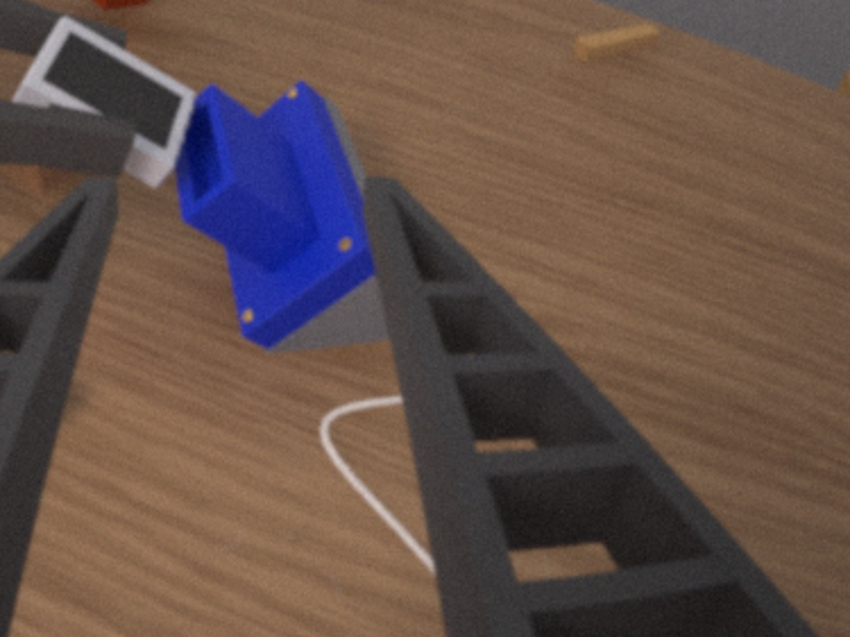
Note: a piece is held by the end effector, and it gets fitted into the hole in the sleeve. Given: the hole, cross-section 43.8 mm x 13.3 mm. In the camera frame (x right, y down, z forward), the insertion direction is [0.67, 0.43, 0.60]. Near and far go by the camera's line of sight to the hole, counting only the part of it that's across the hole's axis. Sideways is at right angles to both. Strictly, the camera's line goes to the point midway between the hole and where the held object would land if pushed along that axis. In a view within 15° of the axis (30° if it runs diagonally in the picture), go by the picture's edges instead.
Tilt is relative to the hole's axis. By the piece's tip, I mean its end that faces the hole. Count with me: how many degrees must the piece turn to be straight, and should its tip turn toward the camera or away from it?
18 degrees, away from the camera.

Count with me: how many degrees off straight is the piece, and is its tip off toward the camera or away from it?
18 degrees, toward the camera.

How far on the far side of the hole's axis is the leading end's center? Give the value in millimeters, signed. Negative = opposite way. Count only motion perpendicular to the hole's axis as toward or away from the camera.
6.1

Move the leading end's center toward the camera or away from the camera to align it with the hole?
Toward

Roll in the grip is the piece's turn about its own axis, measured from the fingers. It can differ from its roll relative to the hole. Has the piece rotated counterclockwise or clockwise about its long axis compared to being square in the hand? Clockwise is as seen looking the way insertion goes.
Clockwise

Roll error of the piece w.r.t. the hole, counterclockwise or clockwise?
Clockwise
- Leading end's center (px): (178,139)
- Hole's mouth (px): (198,148)
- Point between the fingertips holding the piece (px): (122,98)
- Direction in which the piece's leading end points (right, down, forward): [0.82, 0.47, 0.32]
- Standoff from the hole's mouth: 5.3 mm
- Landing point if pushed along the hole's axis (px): (189,147)
